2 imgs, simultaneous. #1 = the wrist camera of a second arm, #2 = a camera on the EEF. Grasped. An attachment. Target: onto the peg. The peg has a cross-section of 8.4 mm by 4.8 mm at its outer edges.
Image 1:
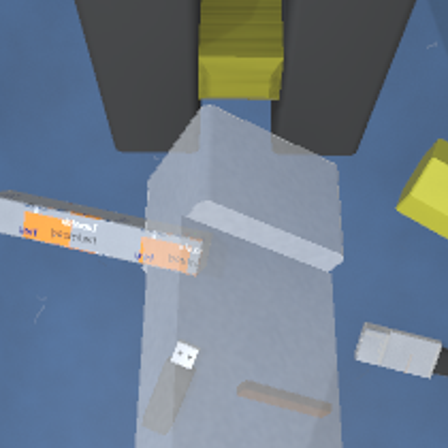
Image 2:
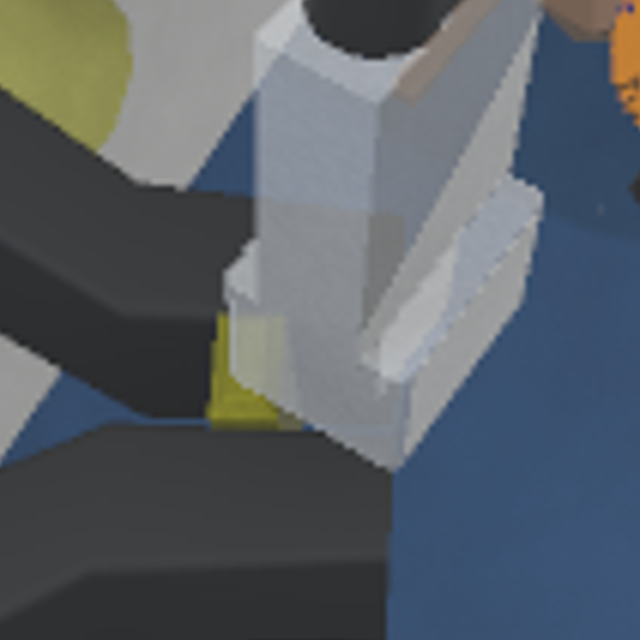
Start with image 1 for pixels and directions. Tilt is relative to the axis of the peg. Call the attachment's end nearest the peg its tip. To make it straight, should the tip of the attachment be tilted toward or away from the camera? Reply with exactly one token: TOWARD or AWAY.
AWAY

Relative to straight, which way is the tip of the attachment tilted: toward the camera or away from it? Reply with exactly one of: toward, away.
toward

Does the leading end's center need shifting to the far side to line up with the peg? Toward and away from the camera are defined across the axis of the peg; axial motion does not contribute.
no

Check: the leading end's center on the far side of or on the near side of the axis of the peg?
far side

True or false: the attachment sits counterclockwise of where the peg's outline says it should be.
False.

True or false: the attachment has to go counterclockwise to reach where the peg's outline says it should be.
True.
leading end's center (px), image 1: [241, 173]
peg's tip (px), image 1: [239, 86]
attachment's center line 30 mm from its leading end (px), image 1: [240, 425]
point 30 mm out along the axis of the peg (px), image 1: [238, 335]
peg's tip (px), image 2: [246, 357]
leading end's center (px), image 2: [377, 335]
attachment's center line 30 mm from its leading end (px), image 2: [405, 52]
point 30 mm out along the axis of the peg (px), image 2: [193, 86]
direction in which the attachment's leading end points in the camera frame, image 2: [-0.04, 0.43, 0.90]
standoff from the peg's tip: 2 mm
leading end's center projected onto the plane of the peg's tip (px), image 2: [379, 352]
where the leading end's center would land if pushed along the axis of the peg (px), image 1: [241, 159]
